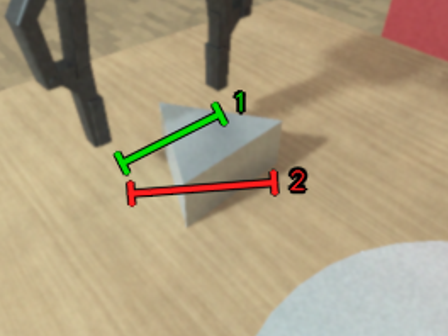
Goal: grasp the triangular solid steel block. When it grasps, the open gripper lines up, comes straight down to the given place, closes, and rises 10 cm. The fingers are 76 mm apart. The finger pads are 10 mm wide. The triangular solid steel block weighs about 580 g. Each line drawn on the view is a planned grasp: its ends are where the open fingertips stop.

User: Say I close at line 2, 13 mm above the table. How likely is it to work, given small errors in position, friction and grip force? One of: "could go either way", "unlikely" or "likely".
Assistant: unlikely
